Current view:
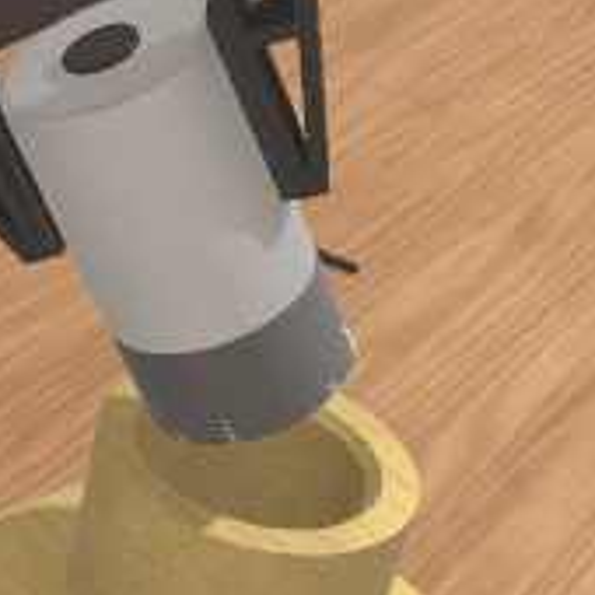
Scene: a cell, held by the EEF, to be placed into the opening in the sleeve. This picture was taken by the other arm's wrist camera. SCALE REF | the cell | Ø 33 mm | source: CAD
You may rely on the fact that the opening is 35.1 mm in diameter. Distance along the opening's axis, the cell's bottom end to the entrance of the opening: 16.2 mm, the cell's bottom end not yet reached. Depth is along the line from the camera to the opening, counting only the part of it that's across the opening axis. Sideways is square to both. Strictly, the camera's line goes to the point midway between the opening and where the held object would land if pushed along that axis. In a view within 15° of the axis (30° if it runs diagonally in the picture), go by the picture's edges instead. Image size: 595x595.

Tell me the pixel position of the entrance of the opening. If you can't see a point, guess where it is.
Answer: (256, 450)
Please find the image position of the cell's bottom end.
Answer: (248, 373)
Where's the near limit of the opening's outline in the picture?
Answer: (240, 513)
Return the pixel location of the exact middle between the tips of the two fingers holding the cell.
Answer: (172, 218)
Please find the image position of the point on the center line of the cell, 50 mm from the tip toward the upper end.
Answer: (130, 114)
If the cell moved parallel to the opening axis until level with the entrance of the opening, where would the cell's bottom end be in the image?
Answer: (227, 456)
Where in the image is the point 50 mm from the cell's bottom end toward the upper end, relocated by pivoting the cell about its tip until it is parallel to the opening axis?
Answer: (320, 86)
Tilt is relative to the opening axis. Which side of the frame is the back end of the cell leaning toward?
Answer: Left
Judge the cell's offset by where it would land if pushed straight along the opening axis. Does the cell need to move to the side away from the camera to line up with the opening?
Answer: Yes
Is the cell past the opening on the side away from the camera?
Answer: No
